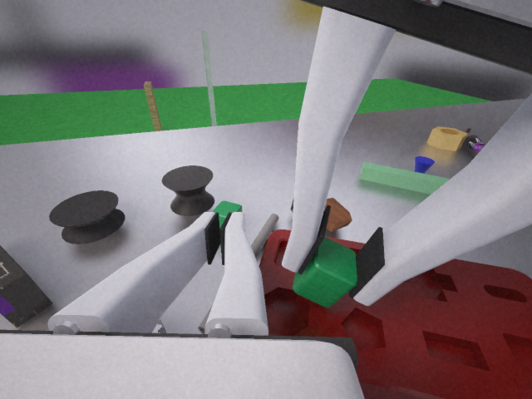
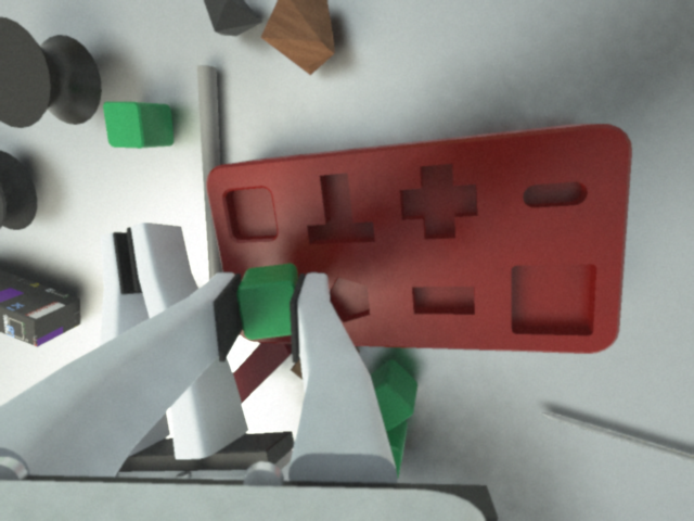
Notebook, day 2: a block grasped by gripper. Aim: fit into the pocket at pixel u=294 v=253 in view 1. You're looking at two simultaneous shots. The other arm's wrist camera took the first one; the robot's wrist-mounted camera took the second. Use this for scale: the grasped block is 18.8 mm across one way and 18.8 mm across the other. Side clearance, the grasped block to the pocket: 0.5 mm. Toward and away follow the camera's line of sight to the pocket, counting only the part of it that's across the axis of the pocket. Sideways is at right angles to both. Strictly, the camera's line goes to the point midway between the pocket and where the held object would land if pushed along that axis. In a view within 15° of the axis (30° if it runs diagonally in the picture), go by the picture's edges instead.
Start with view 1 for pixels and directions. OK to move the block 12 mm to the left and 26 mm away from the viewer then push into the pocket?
Not yet. Swing the block's rear end 21° to the left, pivoting on its leading end. Then make that move, and push it straight in.

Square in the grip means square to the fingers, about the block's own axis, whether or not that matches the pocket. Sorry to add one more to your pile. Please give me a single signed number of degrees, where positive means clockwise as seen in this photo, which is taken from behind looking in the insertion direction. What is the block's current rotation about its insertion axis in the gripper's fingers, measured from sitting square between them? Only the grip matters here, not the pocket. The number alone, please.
-5

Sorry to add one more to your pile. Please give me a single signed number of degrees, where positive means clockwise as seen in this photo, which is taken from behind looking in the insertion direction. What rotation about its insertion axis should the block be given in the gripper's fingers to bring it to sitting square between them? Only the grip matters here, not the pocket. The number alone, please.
5

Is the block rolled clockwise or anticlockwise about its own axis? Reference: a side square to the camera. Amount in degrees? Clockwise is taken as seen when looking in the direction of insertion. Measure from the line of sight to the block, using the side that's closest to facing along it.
anticlockwise, 29°
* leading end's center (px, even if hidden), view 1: x=312, y=283
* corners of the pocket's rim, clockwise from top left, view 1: x=280, y=238, x=312, y=244, x=310, y=270, x=274, y=263
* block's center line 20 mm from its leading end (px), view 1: x=336, y=259
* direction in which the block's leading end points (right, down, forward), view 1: [-0.36, 0.71, 0.61]
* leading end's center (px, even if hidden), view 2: x=274, y=288
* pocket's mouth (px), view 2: x=250, y=215
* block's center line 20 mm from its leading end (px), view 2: x=269, y=310
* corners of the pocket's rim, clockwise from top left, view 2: x=222, y=191, x=269, y=187, x=277, y=238, x=232, y=241
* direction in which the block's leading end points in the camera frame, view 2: [-0.09, -0.26, 0.96]
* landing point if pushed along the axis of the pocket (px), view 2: x=286, y=278
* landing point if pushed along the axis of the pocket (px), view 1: x=309, y=297

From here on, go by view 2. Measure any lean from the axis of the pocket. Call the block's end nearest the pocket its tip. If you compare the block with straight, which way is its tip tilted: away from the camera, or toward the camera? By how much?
Away from the camera, 18 degrees

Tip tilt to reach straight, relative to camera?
18° toward the camera.
